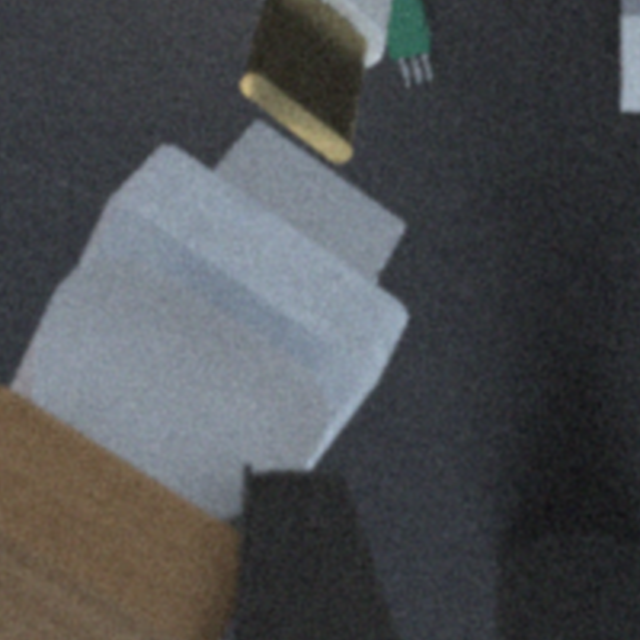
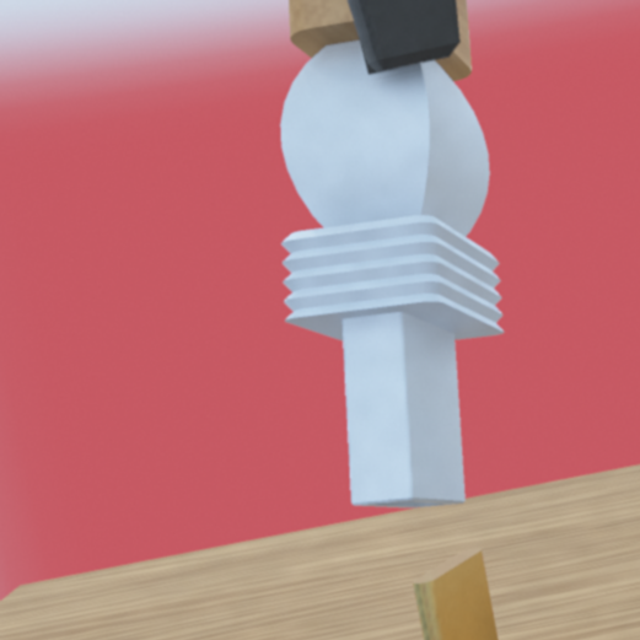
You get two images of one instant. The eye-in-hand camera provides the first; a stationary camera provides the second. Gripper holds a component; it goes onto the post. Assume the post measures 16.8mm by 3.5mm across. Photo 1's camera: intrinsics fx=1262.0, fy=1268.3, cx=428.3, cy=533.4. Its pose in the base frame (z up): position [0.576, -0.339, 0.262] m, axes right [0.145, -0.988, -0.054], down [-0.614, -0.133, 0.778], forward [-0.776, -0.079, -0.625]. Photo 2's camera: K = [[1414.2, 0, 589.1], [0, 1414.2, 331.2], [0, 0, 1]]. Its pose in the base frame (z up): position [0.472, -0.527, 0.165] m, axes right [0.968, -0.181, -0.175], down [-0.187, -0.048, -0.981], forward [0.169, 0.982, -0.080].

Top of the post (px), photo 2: (448, 565)
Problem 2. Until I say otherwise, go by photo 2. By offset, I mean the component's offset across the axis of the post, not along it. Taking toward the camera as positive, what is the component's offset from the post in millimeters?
4 mm
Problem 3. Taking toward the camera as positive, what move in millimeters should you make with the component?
-4 mm
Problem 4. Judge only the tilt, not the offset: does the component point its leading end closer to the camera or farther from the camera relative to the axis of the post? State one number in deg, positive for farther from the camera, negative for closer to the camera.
-13
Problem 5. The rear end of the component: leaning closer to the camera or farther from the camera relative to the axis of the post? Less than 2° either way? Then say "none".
Farther
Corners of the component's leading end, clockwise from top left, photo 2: (350, 505), (413, 499), (466, 503), (409, 508)
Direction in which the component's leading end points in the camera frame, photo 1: [0.25, -0.64, 0.73]
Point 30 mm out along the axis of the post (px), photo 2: (408, 357)
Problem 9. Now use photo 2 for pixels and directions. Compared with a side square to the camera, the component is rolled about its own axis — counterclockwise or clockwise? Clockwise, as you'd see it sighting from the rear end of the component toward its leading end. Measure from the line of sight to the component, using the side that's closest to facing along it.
Clockwise
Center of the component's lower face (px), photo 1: (317, 196)
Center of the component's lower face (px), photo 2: (411, 504)
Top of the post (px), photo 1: (297, 119)
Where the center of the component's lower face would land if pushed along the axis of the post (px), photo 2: (425, 576)
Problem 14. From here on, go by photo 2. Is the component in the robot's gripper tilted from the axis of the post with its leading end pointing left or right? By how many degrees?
7° left
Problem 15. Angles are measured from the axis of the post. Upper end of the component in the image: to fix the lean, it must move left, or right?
left
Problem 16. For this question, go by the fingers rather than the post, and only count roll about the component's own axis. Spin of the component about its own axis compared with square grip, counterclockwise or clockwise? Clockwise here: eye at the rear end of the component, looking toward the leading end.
Clockwise
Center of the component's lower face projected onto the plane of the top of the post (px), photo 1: (326, 148)
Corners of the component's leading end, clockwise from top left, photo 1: (257, 117), (407, 223), (373, 271), (228, 170)
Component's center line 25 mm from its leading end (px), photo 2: (400, 325)
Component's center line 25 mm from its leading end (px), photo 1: (247, 298)
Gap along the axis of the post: 10 mm
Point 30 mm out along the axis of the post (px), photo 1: (265, 272)
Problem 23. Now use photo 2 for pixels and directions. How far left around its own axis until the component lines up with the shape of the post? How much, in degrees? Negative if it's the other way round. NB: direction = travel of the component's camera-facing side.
12
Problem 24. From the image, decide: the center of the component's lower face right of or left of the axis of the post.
Left
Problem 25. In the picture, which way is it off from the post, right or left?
left
